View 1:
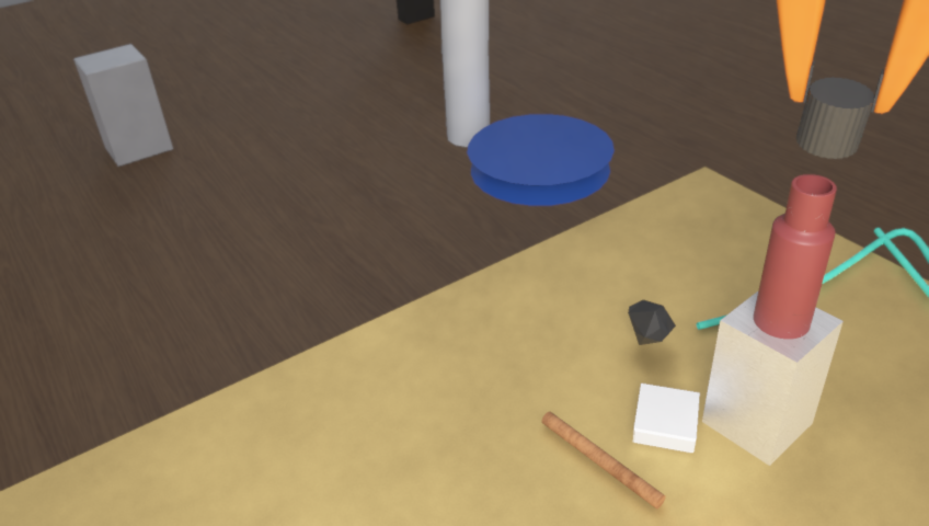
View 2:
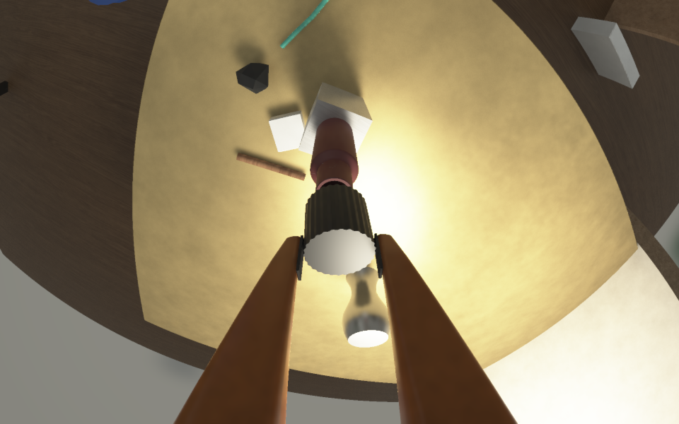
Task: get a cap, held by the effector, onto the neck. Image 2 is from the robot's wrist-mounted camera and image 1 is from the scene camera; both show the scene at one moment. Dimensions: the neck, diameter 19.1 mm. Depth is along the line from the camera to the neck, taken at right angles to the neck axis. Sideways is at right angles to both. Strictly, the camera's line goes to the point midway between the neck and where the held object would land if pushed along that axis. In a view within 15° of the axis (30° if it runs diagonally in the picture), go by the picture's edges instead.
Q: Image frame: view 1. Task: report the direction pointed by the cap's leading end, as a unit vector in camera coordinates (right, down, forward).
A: [0.03, 0.75, 0.66]

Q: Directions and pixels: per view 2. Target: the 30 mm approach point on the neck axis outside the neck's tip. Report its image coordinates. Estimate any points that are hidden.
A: (334, 235)

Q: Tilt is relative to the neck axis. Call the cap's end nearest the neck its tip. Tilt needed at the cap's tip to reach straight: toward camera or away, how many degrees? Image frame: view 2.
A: Away, 4°

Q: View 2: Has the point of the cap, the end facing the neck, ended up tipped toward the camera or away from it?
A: Toward the camera

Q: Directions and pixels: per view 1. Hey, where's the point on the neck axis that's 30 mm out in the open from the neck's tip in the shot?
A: (828, 125)

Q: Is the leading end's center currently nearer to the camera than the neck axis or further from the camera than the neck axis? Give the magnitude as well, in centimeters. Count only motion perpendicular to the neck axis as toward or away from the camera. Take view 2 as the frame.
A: 0.5 cm nearer

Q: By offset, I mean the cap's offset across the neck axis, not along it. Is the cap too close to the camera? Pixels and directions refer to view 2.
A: Yes.

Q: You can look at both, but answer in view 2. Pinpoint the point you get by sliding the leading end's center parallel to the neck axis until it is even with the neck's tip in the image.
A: (335, 185)

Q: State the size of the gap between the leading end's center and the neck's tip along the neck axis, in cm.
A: 1.9

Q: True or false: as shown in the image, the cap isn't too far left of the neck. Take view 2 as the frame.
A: True

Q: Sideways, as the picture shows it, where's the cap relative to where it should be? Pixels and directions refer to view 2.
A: Too far right

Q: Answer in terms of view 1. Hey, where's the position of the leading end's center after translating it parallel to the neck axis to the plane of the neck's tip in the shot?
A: (817, 179)

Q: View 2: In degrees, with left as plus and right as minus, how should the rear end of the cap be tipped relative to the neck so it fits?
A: +3°

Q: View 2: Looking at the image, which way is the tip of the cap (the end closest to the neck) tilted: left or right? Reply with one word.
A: left

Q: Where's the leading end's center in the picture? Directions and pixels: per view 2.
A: (336, 209)

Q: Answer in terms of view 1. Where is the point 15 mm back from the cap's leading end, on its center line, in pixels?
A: (835, 112)

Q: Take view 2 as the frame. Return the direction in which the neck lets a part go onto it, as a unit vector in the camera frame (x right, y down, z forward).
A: [-0.01, -0.60, 0.80]

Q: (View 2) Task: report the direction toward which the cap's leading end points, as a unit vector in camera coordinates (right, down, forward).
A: [-0.07, -0.66, 0.75]

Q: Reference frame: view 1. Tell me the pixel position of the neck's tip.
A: (814, 184)

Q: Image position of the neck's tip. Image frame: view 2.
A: (334, 194)

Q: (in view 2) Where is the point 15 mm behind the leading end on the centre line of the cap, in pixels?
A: (338, 234)

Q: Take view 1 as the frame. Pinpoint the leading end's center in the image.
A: (826, 142)

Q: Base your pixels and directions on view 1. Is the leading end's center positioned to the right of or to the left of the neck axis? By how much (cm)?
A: 0.1 cm right

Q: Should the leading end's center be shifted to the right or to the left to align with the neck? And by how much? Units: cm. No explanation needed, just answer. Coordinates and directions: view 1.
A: 0.1 cm left
